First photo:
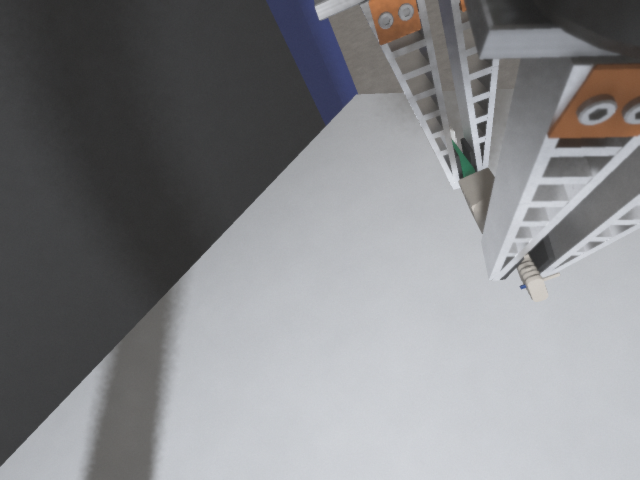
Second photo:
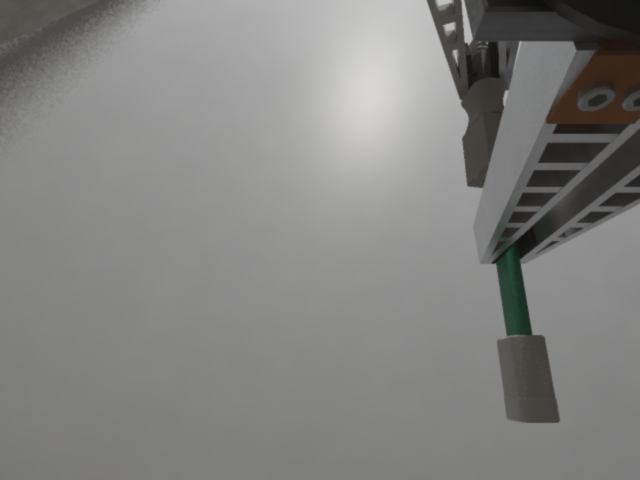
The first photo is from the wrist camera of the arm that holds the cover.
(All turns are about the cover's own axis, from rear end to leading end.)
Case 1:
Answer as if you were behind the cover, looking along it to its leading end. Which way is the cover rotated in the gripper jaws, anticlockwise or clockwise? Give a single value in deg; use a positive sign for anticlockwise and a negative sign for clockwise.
28
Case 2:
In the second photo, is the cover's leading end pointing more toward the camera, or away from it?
toward
